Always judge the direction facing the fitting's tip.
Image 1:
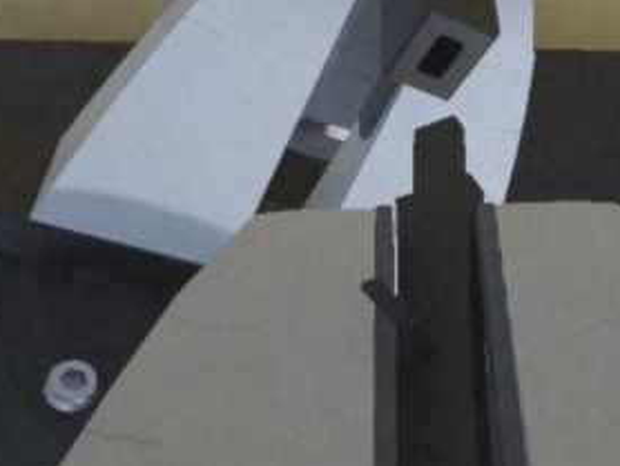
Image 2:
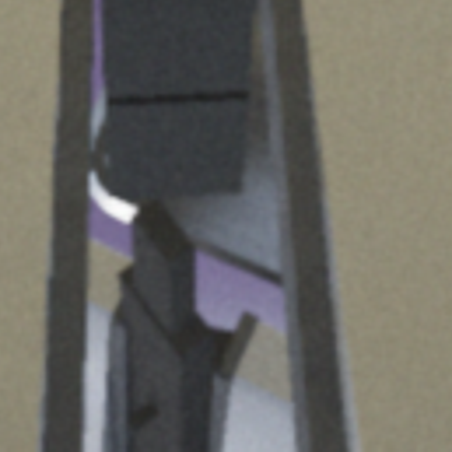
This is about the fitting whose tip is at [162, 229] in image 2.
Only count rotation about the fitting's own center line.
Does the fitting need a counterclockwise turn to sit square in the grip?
yes
